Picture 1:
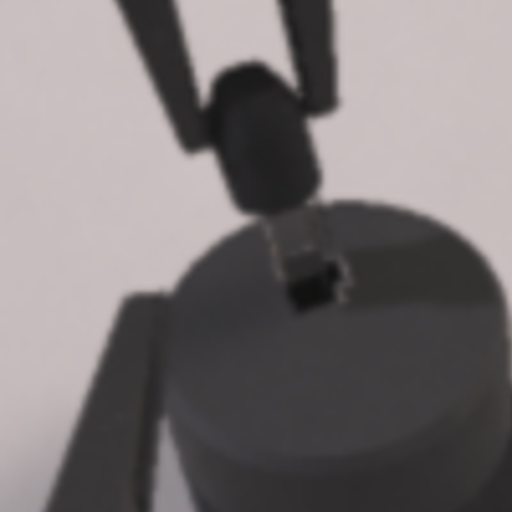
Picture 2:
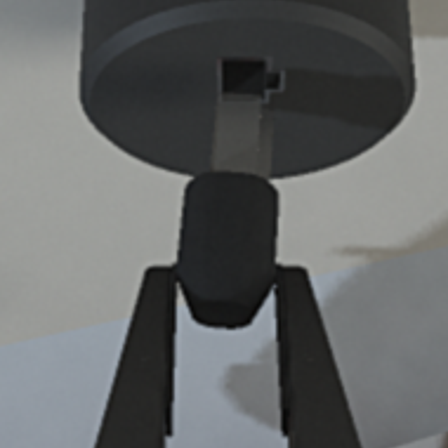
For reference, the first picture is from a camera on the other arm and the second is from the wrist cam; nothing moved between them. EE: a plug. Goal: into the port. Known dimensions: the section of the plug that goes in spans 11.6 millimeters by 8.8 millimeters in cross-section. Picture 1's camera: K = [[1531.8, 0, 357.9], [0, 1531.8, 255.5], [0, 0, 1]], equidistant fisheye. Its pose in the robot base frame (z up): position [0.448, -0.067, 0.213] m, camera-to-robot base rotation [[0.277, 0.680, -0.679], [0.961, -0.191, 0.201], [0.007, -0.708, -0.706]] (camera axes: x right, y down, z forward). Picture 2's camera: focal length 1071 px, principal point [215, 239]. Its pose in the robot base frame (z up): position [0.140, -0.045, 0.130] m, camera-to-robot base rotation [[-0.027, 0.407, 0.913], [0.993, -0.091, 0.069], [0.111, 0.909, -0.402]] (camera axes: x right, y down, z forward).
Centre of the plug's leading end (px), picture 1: [297, 255]
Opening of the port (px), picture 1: [307, 280]
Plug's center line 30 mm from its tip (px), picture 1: [250, 105]
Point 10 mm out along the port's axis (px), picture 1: [299, 236]
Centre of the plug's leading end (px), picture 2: [238, 115]
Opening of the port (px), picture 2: [244, 80]
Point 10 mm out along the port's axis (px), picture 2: [244, 136]
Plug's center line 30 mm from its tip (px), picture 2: [224, 287]
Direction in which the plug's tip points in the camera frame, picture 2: [0.08, -0.87, 0.48]
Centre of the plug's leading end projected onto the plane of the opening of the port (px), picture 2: [238, 81]
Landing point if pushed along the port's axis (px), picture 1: [302, 282]

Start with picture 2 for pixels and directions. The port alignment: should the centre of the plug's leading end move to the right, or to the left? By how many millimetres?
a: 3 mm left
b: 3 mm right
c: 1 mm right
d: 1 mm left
c

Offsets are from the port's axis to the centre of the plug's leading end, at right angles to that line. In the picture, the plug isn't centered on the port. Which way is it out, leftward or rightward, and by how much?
Leftward, 1 mm

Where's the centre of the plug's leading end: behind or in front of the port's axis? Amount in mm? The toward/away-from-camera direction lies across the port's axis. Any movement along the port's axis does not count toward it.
0 mm

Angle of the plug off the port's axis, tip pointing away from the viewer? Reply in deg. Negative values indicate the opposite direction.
5

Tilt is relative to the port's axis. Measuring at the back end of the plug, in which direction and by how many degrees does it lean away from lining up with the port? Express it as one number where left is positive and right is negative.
+4°

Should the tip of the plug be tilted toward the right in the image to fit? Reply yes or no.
no

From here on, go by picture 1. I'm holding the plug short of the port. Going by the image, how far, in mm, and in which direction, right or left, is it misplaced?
1 mm, left

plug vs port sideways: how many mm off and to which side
1 mm, left
